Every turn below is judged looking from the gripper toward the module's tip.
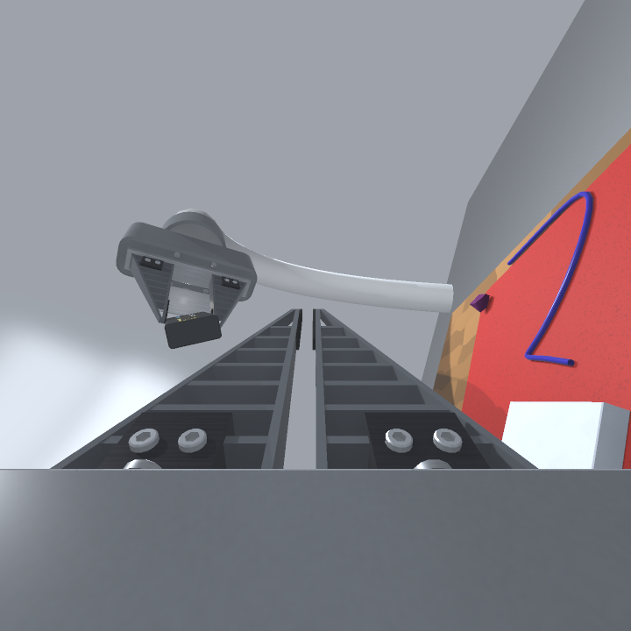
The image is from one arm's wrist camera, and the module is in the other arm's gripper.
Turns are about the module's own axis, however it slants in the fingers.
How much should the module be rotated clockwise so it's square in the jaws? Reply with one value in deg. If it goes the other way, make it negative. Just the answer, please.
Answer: -23
